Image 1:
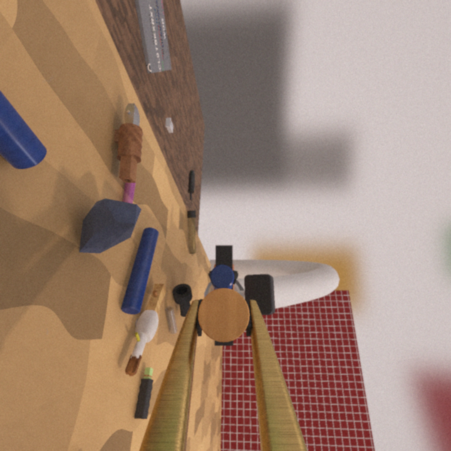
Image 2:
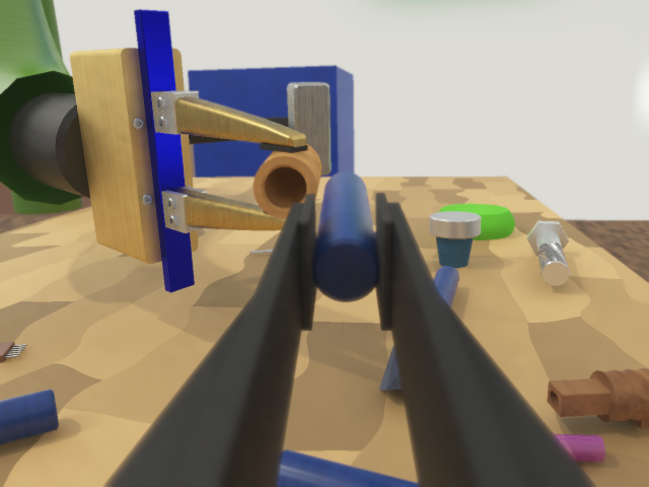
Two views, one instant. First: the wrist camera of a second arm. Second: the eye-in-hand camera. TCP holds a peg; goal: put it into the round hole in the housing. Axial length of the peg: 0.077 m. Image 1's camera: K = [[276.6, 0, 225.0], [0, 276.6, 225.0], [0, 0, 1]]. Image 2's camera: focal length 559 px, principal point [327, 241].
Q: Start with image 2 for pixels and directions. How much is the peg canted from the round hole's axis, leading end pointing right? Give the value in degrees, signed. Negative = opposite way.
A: 0.0
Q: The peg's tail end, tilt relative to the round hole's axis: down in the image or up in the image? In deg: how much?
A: 0.0 degrees
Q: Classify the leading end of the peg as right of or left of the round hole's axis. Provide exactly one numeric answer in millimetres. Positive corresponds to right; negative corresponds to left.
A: 21
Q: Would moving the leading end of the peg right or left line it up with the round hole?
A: left
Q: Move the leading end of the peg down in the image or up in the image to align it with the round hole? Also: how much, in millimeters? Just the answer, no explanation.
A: 1 mm up
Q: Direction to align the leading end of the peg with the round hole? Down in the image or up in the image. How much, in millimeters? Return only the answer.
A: 1 mm up
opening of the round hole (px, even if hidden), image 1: [224, 313]
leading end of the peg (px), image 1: [222, 276]
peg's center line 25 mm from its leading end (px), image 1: [222, 280]
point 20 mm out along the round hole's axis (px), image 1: [224, 313]
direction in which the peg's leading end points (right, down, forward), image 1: [0.00, -0.29, -0.96]
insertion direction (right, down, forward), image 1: [0.00, -0.29, -0.96]
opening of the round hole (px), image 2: [285, 188]
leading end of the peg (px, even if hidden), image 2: [345, 192]
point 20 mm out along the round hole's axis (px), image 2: [278, 202]
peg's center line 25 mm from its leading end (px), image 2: [345, 210]
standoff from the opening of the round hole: 1 mm
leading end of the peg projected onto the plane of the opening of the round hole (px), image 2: [345, 191]
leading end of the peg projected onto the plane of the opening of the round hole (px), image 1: [222, 276]
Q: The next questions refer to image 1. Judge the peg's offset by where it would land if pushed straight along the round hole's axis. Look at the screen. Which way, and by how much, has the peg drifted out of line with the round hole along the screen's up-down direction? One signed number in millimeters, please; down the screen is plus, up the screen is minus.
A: -21 mm
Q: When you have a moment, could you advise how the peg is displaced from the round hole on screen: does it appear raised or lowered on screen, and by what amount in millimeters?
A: Raised, 21 mm
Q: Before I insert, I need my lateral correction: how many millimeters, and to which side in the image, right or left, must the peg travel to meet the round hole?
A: 1 mm, right
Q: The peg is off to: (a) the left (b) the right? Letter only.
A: a
